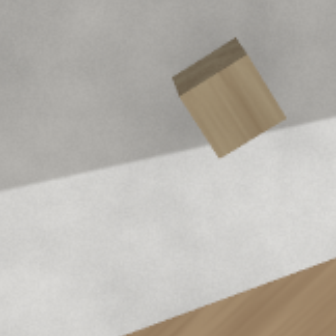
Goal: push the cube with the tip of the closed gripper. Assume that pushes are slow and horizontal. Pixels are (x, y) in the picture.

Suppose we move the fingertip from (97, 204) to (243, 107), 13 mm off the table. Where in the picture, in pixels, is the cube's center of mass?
(227, 97)

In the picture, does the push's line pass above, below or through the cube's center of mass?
Below it

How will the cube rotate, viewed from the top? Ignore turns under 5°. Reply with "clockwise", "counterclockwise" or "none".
counterclockwise
